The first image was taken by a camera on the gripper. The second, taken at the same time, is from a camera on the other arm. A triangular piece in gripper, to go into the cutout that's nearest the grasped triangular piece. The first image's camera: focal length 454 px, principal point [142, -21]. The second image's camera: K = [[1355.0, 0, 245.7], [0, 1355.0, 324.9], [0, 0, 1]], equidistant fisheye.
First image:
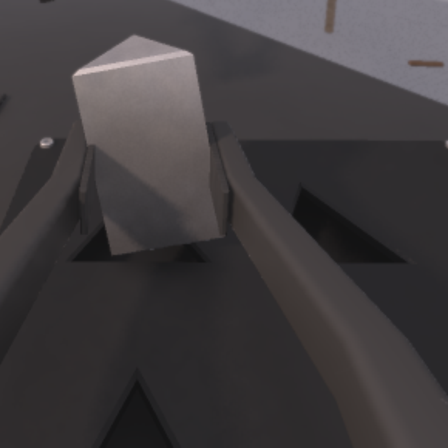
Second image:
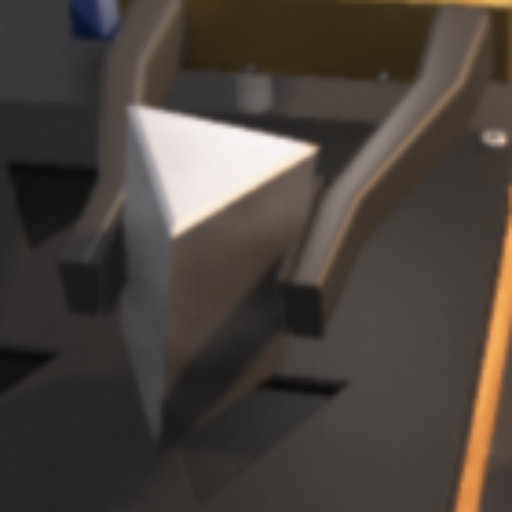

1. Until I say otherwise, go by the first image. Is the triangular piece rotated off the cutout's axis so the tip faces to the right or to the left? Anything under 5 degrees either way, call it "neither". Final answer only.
Right
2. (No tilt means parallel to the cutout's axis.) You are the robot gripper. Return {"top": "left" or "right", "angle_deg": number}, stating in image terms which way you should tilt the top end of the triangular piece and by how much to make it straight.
{"top": "right", "angle_deg": 11.2}
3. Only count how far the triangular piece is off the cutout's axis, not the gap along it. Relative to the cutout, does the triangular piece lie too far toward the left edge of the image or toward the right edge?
It lies too far toward the right edge.
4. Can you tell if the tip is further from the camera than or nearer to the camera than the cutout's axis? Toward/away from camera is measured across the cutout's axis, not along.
Nearer
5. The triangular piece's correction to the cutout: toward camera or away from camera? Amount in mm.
Away from camera, 2.5 mm.
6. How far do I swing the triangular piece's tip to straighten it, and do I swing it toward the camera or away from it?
3.0°, away from the camera
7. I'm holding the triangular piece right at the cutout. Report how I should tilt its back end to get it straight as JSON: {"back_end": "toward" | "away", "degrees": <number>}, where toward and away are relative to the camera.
{"back_end": "toward", "degrees": 3.0}
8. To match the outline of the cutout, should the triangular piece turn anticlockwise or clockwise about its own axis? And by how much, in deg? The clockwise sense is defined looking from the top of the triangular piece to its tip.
0.0 degrees
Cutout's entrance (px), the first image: [138, 230]
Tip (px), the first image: [167, 226]
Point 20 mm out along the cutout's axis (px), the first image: [139, 176]
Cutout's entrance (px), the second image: [230, 413]
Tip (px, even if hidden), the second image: [187, 384]
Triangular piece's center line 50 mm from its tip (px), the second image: [202, 199]
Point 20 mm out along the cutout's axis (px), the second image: [220, 339]
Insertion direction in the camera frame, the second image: [0.09, 0.75, 0.65]
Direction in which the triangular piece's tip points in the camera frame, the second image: [-0.08, 0.68, 0.73]
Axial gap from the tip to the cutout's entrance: 0.0039 m
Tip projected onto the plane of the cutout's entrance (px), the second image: [189, 398]
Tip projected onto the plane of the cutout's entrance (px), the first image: [167, 236]
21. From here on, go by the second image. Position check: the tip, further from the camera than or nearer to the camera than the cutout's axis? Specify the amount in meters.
Further, 0.0061 m
